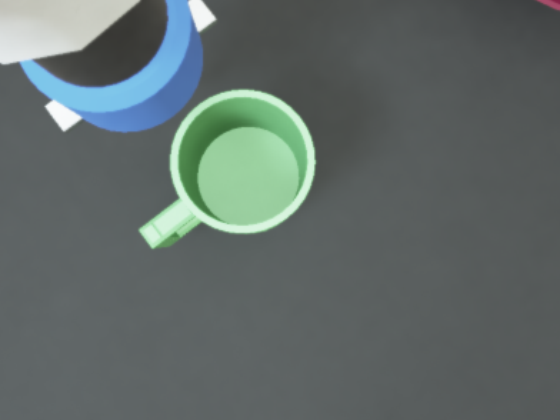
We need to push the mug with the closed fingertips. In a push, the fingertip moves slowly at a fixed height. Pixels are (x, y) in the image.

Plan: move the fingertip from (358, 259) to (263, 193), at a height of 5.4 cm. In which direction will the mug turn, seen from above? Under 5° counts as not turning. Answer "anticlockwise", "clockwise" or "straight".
straight

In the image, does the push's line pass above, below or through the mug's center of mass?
Through it

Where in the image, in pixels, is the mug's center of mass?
(237, 177)
